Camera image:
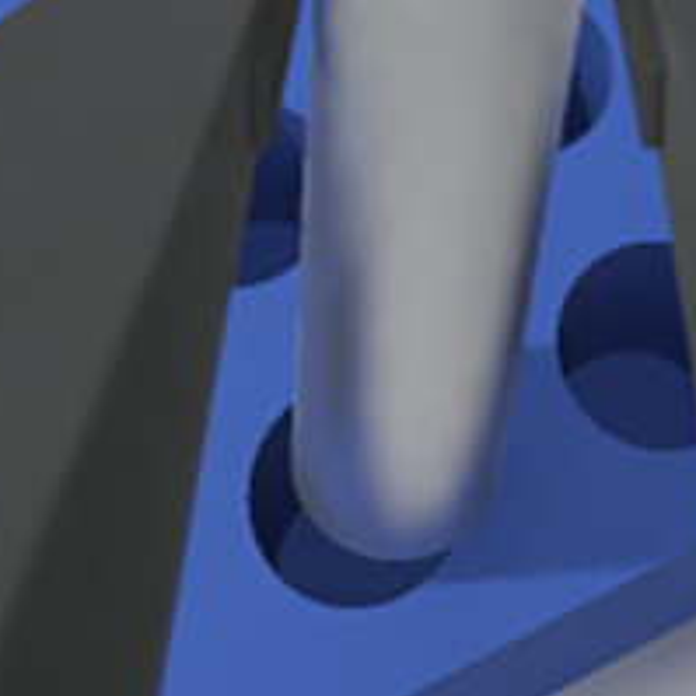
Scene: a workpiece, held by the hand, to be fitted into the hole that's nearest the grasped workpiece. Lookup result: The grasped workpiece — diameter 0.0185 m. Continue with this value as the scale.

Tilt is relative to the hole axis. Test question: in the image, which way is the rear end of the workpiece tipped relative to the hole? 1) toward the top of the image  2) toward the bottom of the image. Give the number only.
1
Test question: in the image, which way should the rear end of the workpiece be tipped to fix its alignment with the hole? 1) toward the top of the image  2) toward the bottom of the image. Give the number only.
2
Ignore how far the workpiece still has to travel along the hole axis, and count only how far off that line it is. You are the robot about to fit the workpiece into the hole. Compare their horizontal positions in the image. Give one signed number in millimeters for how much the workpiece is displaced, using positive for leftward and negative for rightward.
-3 mm
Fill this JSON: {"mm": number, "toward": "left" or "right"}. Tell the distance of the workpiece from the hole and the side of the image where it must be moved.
{"mm": 3, "toward": "left"}
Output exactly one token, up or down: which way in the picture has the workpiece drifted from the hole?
up
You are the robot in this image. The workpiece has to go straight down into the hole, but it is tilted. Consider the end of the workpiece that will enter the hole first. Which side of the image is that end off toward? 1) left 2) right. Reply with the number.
1
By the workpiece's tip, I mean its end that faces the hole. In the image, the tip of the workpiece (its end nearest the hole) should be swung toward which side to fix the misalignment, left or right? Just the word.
right
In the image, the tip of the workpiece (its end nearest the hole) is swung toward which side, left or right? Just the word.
left
